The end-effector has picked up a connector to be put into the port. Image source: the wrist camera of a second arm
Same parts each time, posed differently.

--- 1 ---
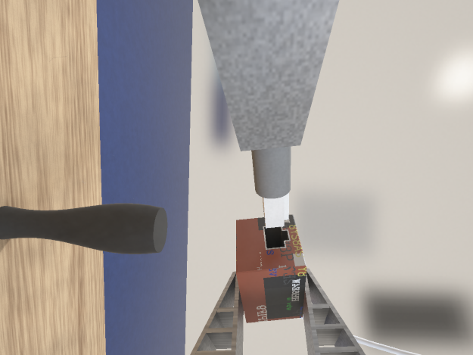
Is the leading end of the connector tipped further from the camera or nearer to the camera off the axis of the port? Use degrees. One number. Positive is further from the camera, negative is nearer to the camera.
0
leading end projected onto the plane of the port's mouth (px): [274, 236]

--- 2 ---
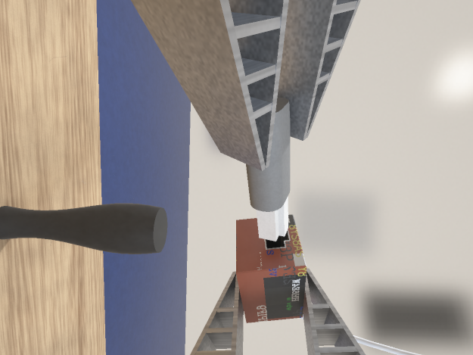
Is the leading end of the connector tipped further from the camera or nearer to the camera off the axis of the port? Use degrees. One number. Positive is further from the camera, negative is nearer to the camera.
-3
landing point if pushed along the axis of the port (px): [272, 240]

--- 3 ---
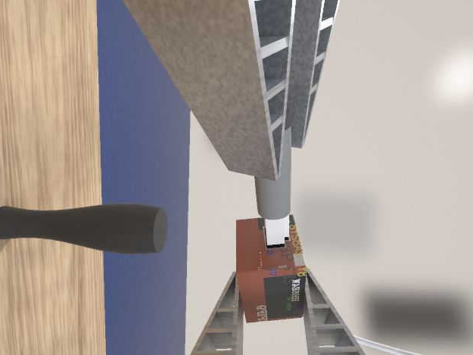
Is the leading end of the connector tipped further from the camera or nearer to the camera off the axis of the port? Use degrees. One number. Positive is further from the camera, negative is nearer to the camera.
0
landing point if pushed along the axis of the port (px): [274, 236]

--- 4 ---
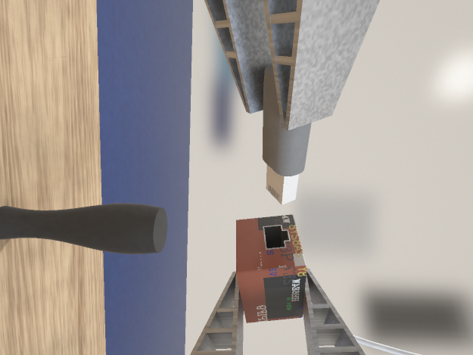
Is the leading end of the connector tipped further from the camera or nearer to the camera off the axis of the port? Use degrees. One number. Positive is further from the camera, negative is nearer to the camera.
4
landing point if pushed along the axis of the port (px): [280, 215]

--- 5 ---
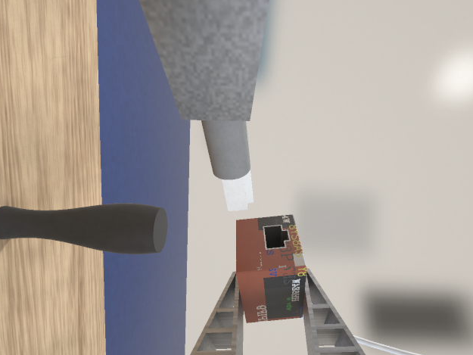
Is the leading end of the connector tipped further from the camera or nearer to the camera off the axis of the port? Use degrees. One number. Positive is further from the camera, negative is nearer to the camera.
4
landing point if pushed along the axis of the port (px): [243, 238]

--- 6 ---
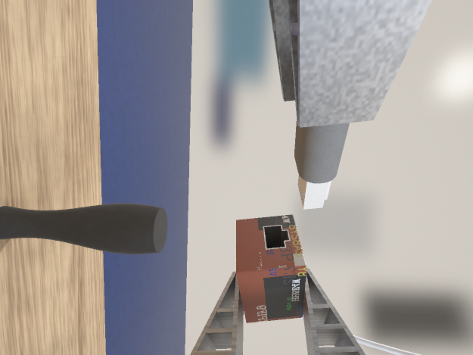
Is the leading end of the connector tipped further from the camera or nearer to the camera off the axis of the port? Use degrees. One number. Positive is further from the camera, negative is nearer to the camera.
11
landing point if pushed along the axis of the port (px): [307, 233]

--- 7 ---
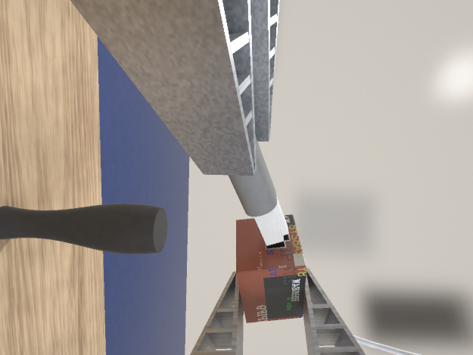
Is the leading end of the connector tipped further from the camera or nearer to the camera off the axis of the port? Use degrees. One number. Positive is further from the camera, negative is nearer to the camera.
-7
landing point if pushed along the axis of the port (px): [274, 240]

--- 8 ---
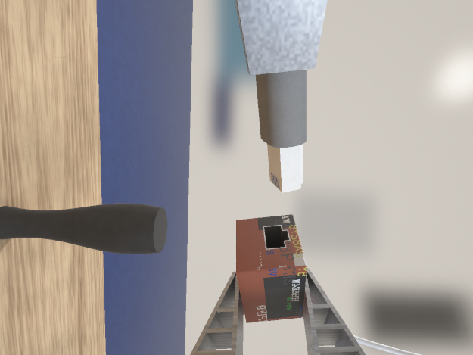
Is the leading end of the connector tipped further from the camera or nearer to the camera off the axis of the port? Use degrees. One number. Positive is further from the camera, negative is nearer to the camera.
-11
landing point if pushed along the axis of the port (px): [285, 235]
